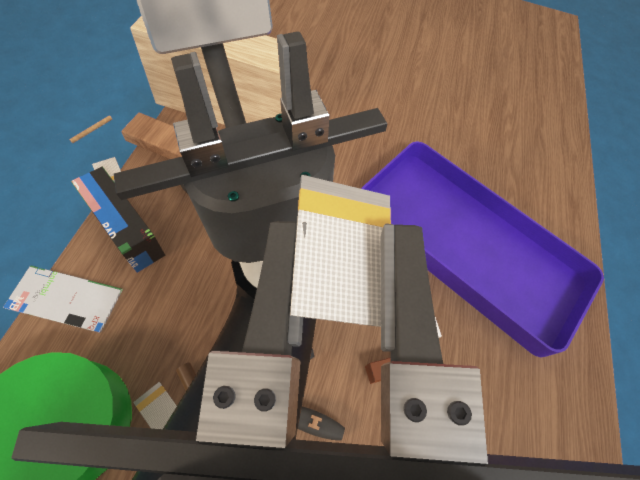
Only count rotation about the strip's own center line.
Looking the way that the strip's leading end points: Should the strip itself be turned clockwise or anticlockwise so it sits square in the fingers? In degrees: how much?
22° anticlockwise

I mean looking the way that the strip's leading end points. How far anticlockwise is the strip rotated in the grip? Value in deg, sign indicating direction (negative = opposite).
-22

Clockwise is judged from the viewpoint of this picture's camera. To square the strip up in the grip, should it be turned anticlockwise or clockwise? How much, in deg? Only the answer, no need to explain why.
22° anticlockwise
